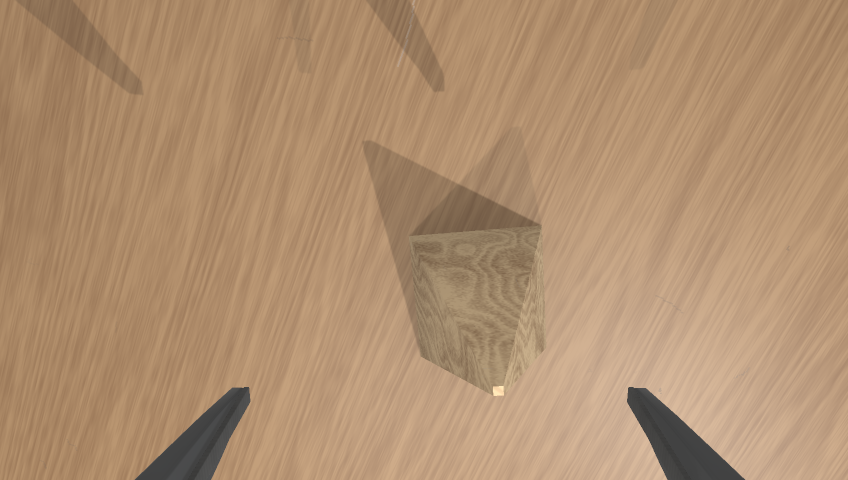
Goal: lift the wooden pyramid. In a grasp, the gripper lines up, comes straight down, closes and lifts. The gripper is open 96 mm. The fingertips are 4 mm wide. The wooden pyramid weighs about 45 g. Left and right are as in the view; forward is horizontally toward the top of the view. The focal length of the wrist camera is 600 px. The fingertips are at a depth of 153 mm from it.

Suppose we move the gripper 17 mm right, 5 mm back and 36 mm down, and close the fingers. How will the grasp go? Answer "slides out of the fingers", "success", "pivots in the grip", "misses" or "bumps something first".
success
